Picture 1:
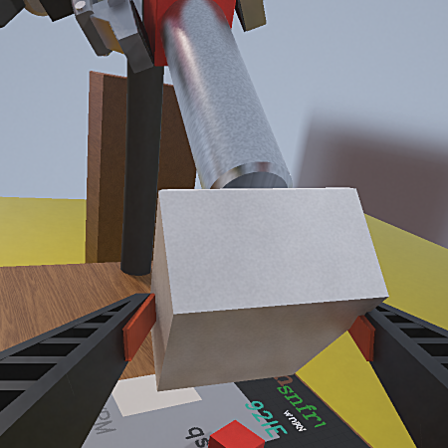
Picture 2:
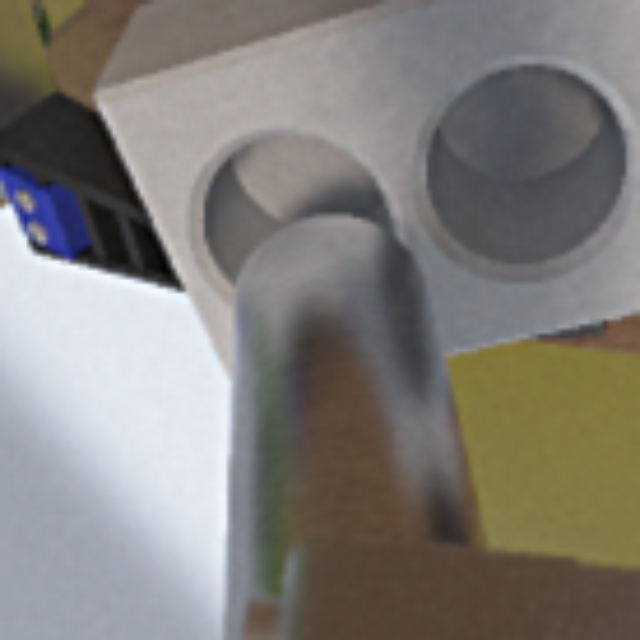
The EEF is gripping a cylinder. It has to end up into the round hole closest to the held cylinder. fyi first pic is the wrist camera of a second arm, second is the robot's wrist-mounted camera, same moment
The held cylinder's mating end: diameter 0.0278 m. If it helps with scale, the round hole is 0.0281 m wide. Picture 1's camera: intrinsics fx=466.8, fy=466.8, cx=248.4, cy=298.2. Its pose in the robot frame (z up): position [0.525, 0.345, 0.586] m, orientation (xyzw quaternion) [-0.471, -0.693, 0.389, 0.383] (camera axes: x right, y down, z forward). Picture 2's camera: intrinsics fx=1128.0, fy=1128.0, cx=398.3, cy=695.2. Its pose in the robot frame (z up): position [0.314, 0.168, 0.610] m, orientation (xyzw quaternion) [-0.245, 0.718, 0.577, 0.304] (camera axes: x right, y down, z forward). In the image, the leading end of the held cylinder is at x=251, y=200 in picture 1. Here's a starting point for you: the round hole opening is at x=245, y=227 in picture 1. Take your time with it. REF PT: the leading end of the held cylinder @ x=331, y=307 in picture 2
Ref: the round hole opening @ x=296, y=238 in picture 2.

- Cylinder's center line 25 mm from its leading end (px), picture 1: x=232, y=145
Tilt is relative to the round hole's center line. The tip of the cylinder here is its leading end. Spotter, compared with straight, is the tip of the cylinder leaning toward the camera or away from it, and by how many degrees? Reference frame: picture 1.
Toward the camera, 7°
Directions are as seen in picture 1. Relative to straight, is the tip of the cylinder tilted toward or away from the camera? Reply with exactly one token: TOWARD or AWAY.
TOWARD
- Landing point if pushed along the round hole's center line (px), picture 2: x=338, y=261
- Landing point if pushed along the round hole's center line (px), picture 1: x=258, y=235
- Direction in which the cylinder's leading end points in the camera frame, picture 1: [0.25, 0.84, -0.48]
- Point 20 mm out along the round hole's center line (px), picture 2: x=281, y=313
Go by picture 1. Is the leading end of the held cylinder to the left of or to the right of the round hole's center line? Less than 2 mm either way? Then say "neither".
Right
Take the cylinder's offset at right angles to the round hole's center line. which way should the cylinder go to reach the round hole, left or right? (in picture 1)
left
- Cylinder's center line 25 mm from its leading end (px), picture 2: x=341, y=399
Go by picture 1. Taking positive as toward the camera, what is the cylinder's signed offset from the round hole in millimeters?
-6.3 mm
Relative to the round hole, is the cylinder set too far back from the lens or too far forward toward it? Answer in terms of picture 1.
Too far back from the lens, 6.3 mm.
